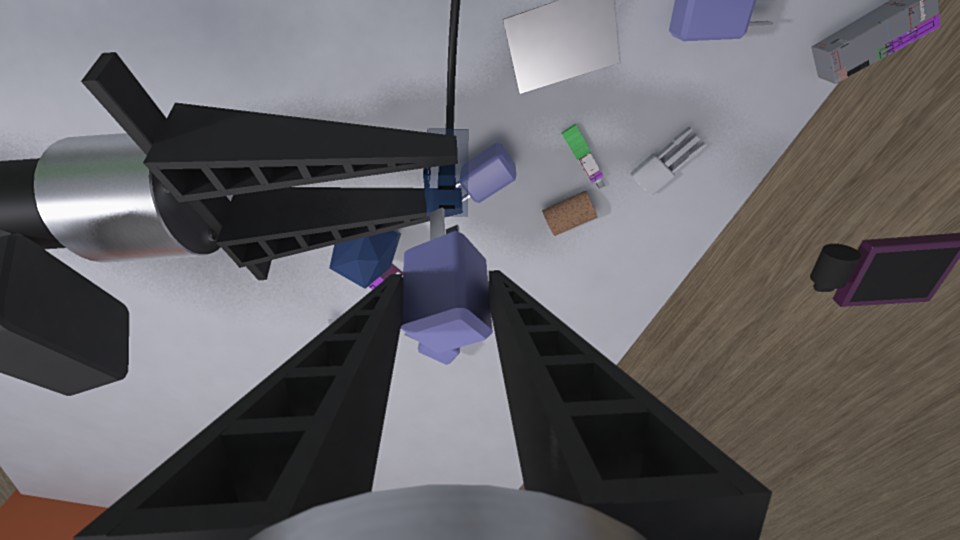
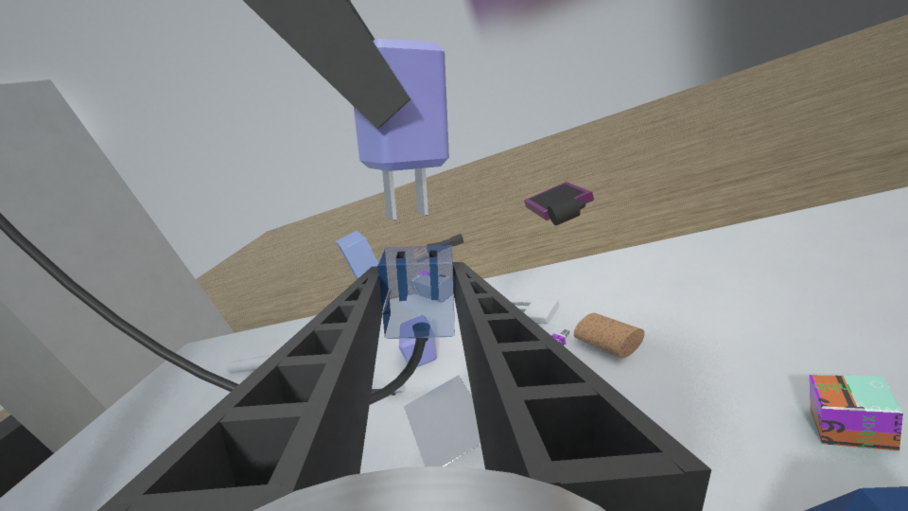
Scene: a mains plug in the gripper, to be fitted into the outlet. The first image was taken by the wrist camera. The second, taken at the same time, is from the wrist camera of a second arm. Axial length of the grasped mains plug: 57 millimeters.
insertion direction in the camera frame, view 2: [0.03, 0.93, 0.37]

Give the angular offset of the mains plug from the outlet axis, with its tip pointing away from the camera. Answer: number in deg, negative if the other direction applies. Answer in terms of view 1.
1
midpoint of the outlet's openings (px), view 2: [416, 254]
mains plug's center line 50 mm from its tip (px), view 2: [396, 69]

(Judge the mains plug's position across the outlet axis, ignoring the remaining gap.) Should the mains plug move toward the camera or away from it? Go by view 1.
away
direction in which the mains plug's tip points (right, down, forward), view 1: [-0.06, -0.83, 0.55]

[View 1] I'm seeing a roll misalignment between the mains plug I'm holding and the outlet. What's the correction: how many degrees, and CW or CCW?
29° CW

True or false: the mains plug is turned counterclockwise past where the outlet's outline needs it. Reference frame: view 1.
True
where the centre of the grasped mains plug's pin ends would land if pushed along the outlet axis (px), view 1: [446, 193]

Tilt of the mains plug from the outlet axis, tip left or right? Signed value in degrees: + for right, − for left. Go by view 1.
-3
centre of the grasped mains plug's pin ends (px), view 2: [407, 216]
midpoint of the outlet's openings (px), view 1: [446, 197]
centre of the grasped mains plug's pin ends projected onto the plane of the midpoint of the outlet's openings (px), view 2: [410, 254]
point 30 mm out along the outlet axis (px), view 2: [412, 176]
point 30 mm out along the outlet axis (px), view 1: [444, 250]
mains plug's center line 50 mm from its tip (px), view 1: [447, 320]
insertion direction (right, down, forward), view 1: [0.00, -0.84, 0.54]
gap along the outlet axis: 15 mm

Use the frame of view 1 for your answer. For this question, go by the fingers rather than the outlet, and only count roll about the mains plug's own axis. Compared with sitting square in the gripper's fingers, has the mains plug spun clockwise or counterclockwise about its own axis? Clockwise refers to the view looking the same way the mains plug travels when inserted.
counterclockwise
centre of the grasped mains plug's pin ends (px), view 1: [444, 219]
